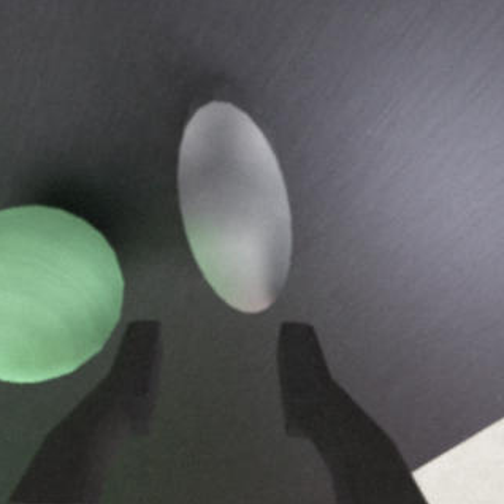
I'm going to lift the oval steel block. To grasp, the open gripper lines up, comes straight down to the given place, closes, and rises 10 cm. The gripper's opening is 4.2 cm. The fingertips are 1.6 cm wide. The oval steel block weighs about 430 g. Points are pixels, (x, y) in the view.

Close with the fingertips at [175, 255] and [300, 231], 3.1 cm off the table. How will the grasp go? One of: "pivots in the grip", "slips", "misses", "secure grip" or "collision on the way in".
misses
